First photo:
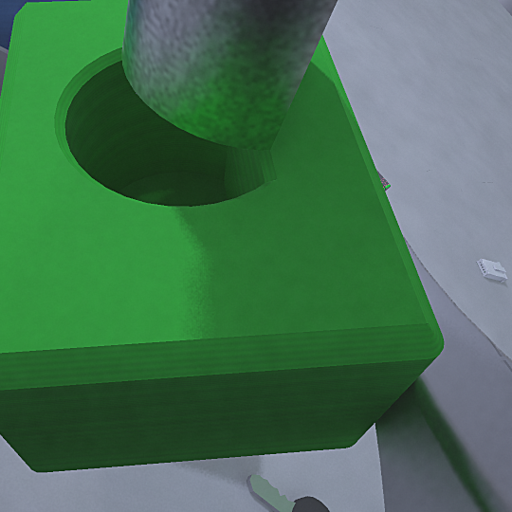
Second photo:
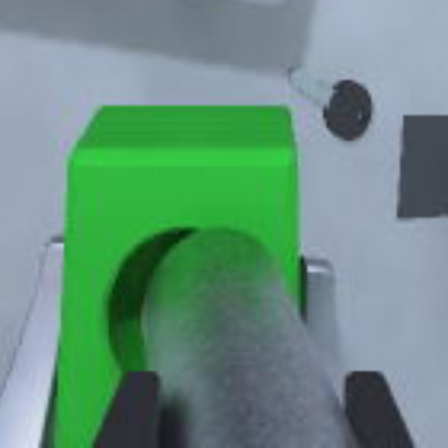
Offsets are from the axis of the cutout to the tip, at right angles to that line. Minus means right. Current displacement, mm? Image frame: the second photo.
-5.5 mm
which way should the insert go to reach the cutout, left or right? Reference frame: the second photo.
left
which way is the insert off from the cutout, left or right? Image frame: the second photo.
right
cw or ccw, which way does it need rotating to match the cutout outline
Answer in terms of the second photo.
ccw
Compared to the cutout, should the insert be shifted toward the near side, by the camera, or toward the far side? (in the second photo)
Toward the far side, 3.6 mm.
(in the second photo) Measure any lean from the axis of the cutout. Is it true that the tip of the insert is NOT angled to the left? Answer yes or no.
no
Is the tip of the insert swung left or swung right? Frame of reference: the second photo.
It's swung left.
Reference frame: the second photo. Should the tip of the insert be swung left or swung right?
It should be swung right.
